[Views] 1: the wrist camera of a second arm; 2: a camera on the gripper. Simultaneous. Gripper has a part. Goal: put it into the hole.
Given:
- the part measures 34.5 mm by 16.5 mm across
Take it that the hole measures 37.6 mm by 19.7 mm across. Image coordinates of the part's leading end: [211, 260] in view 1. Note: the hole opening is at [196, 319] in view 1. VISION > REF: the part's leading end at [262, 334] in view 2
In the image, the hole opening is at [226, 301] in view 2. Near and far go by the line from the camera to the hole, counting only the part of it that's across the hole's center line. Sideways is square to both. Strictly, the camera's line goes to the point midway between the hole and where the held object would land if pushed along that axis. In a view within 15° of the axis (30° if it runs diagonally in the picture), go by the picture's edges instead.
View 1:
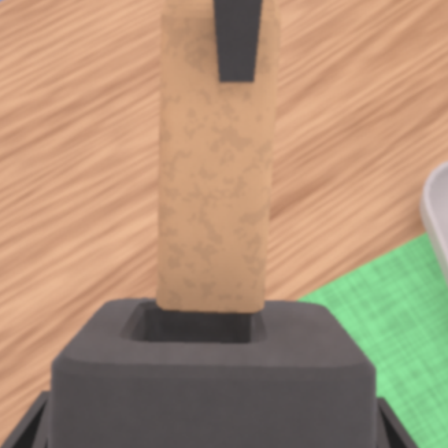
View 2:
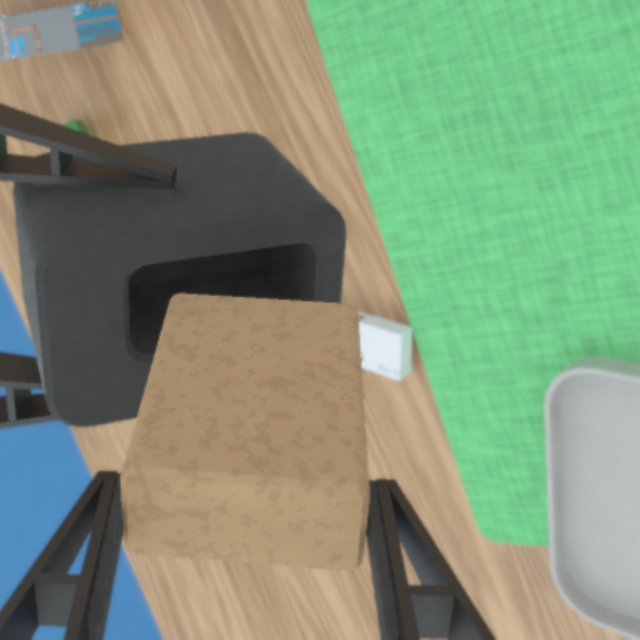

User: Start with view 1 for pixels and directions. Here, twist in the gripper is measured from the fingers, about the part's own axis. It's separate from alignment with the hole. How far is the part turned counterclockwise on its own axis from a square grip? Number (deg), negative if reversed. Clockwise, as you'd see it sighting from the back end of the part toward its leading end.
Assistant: -0.3

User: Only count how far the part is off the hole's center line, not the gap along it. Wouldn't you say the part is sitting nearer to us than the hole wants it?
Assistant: No

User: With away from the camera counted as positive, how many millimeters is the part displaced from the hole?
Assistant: 4.0 mm

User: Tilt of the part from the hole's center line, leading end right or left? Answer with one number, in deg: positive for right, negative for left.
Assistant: -0.6

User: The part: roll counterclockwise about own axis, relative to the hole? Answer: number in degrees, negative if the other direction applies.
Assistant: 0.0

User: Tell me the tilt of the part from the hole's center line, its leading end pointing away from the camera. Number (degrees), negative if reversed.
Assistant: 23.1

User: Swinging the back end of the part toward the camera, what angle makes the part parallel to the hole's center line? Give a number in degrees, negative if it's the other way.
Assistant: -23.1
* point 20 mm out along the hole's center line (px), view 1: [199, 197]
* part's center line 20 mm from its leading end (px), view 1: [216, 151]
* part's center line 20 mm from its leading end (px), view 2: [255, 402]
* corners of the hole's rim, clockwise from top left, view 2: [128, 270], [320, 243], [314, 329], [132, 360]
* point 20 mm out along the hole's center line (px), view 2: [261, 359]
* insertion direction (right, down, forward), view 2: [-0.31, -0.42, 0.85]
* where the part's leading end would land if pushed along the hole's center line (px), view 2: [246, 308]
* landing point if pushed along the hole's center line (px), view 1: [210, 315]

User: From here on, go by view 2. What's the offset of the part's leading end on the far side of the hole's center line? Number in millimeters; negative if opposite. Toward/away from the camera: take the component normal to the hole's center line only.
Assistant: 4.0
